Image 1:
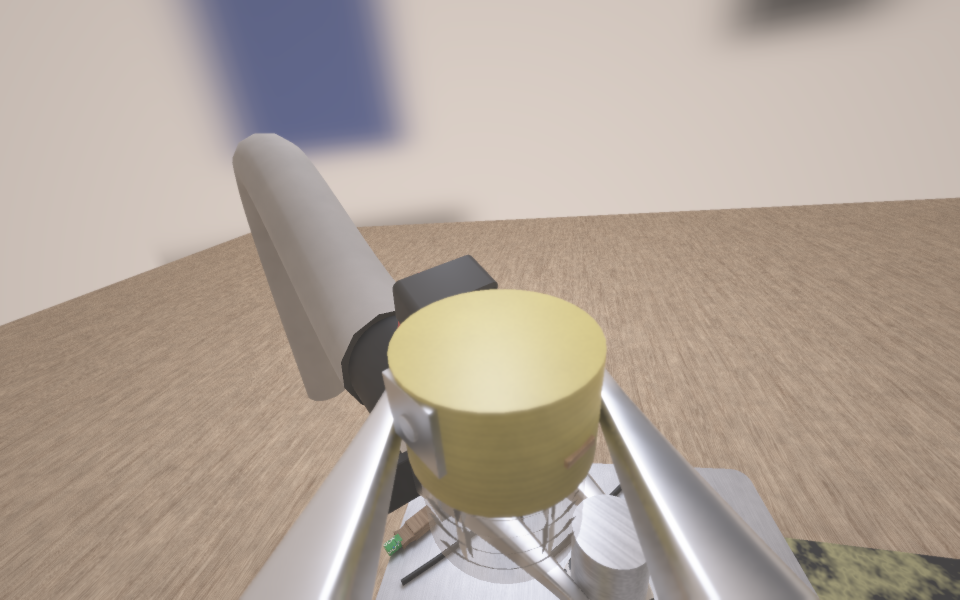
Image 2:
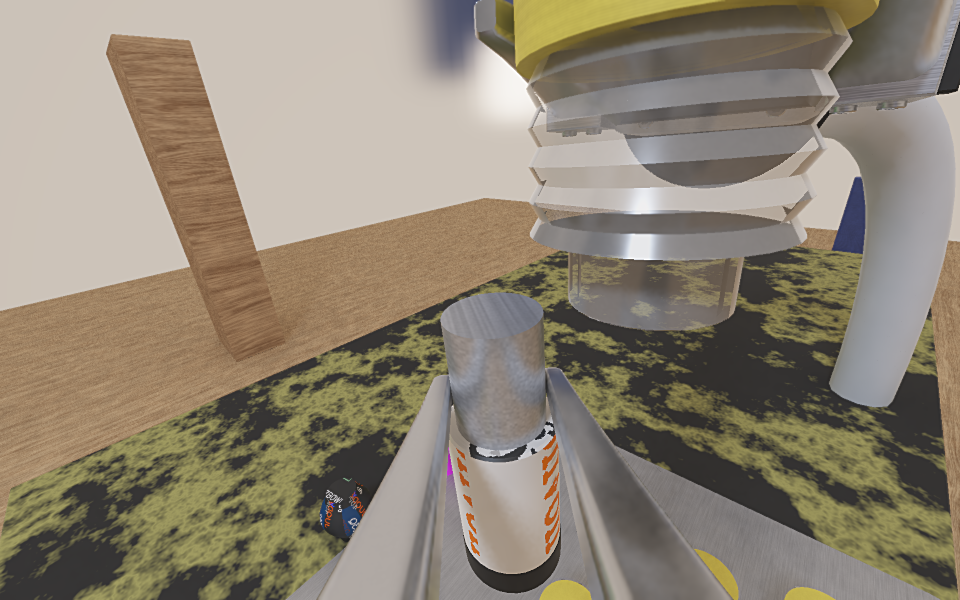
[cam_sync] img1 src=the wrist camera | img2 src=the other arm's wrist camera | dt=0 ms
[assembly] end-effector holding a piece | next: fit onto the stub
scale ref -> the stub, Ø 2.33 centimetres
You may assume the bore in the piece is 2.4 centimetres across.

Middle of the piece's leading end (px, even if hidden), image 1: [505, 528]
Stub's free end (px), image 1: [612, 528]
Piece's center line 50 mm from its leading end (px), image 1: [498, 392]
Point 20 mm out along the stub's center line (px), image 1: [616, 480]
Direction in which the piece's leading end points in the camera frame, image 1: [0.06, 0.89, 0.46]
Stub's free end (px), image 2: [491, 313]
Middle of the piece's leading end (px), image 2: [645, 299]
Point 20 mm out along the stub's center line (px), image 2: [483, 226]
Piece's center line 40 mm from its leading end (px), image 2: [667, 42]
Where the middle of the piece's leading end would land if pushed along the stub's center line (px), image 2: [642, 334]
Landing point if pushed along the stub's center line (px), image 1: [506, 544]

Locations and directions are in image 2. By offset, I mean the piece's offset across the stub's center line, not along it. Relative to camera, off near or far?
Near

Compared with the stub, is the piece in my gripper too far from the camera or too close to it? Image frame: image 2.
It's too close to the camera.

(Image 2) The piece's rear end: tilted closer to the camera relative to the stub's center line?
No

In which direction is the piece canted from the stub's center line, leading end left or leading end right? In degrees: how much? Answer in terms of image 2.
Left, 1°

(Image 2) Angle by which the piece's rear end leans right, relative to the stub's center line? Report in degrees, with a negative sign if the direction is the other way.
1

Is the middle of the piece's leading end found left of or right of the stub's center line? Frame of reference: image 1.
Left

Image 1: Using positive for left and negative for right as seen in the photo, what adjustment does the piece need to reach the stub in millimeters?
-30.4 mm

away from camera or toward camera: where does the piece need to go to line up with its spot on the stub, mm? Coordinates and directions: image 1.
away from camera, 9.3 mm

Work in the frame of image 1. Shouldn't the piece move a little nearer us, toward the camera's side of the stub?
No
